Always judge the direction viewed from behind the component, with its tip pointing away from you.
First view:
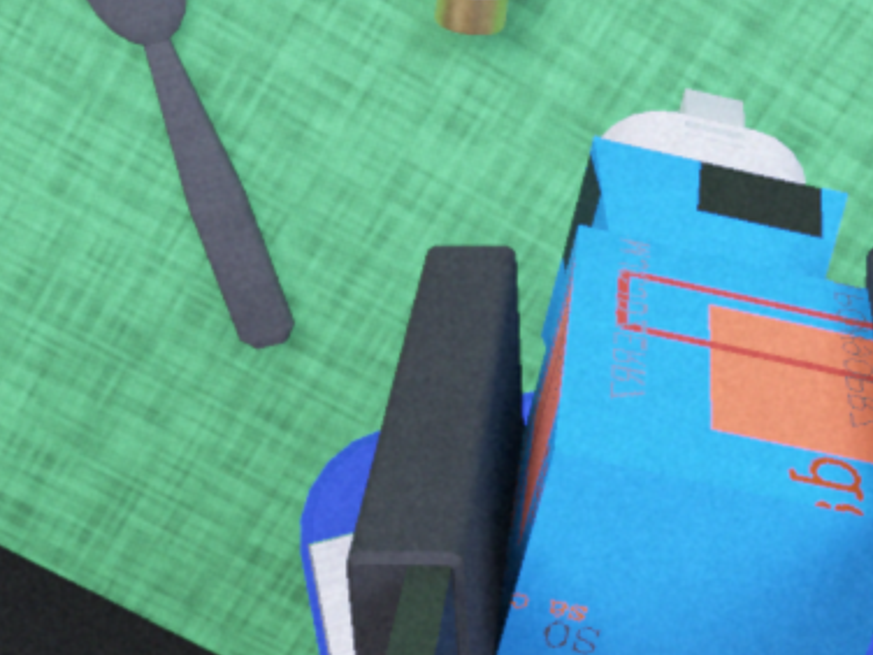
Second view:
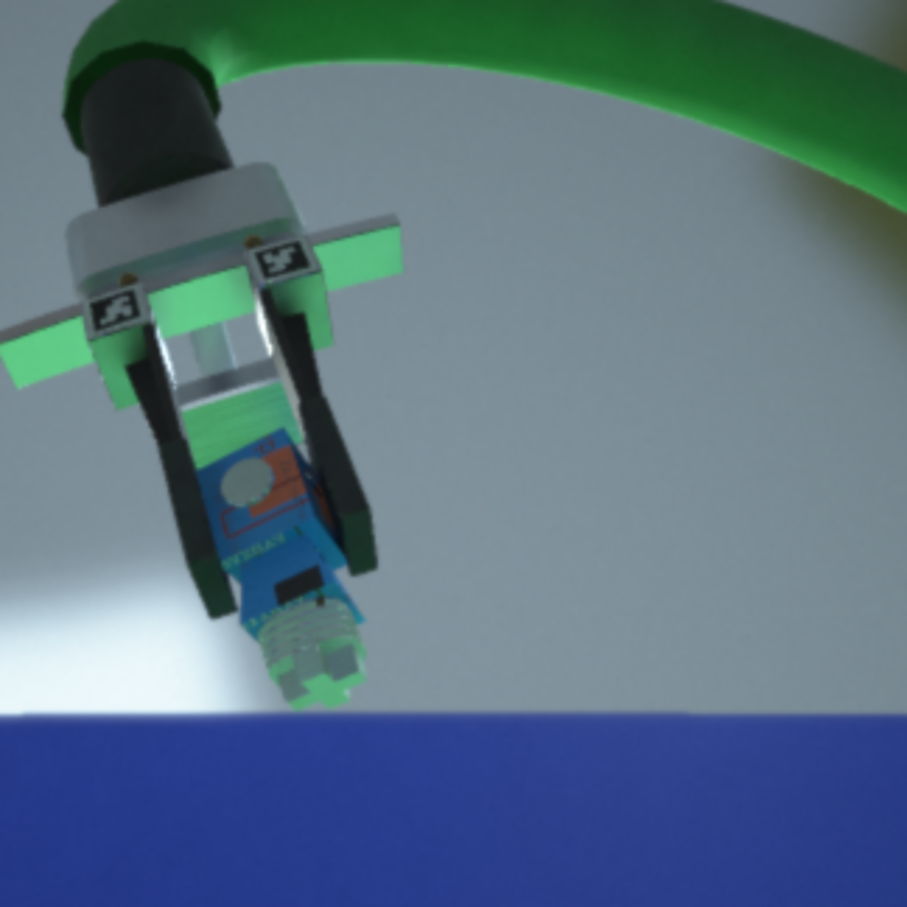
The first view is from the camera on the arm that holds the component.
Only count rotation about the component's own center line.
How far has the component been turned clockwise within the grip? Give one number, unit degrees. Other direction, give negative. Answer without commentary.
14
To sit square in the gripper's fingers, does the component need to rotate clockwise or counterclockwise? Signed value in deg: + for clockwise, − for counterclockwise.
-14
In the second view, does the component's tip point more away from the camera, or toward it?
Toward
